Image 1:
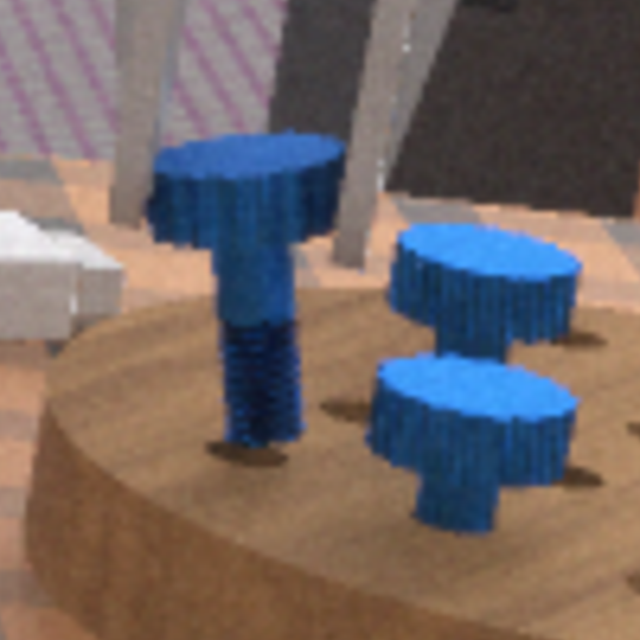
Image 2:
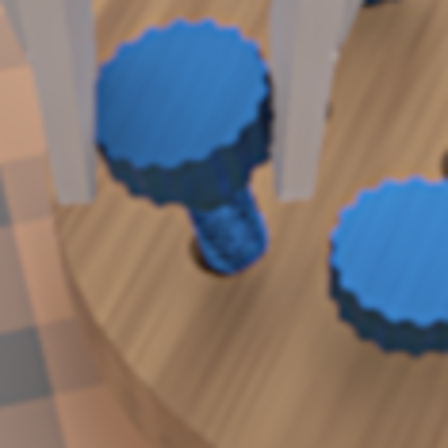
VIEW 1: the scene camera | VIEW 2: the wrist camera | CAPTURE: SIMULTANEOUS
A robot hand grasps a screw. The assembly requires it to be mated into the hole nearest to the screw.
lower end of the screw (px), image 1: [265, 436]
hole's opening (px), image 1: [246, 453]
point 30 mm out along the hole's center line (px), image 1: [296, 155]
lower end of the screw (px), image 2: [237, 245]
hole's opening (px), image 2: [223, 247]
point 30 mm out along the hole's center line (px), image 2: [222, 78]
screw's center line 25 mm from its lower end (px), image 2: [181, 108]
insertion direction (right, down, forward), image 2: [0.02, 0.49, 0.87]
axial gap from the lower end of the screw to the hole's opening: 2.4 mm
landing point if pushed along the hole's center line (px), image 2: [236, 256]
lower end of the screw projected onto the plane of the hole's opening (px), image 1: [261, 460]
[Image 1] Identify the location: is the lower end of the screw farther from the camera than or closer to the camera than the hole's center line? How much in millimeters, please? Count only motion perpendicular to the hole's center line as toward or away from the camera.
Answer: closer, 1.4 mm
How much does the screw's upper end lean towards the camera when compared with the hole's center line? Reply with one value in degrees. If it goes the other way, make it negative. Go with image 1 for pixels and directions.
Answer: -1
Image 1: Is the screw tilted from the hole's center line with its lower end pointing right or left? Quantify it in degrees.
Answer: right, 13 degrees
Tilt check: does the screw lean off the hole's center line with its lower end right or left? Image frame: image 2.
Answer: right
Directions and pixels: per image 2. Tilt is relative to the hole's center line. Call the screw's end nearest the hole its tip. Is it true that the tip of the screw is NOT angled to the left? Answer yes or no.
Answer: yes
